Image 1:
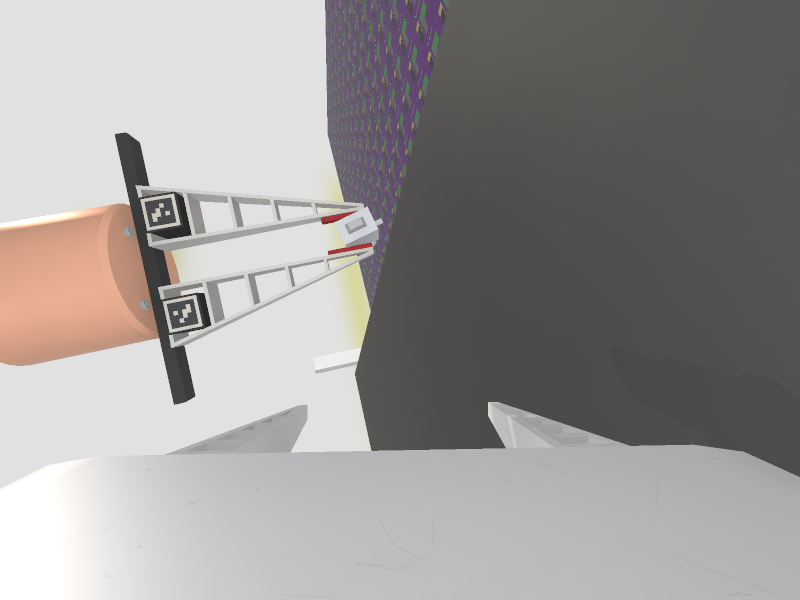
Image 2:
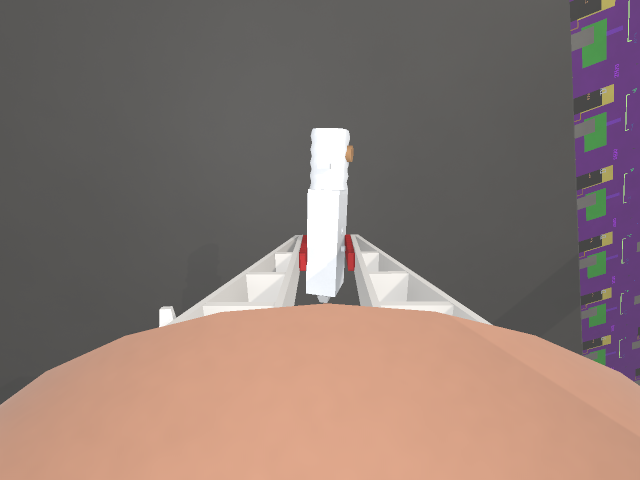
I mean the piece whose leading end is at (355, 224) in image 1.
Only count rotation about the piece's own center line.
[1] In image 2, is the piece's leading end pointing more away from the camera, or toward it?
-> Away
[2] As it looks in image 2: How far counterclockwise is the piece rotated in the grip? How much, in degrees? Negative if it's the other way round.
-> -14
